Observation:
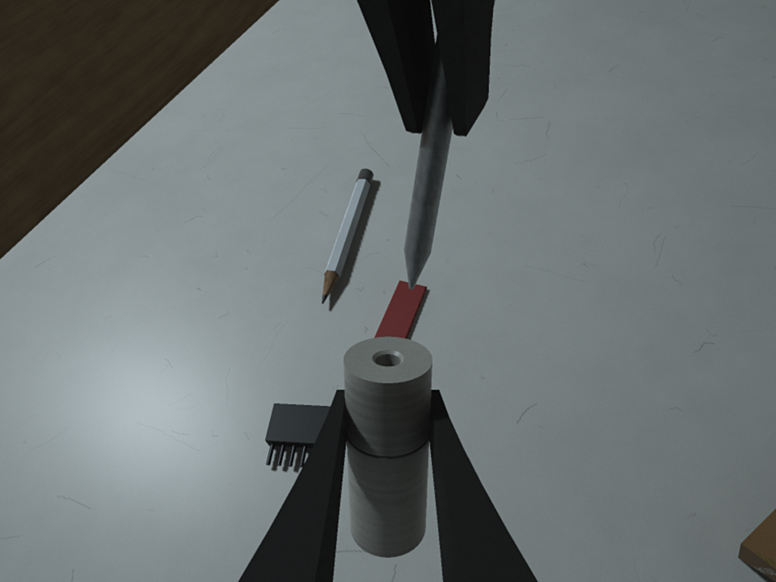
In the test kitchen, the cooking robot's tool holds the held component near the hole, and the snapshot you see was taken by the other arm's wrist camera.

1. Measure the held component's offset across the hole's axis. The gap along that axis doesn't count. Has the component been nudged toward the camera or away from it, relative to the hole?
Toward it

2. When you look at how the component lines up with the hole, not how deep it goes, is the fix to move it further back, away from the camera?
Yes

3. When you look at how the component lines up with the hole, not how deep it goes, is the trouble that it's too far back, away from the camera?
No

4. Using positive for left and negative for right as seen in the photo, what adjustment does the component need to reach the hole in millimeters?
+4.9 mm

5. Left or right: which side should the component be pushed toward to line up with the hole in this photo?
left

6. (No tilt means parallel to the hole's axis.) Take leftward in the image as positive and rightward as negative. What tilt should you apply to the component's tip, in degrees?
-7.6°

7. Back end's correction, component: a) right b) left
b

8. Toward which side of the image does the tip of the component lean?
Left
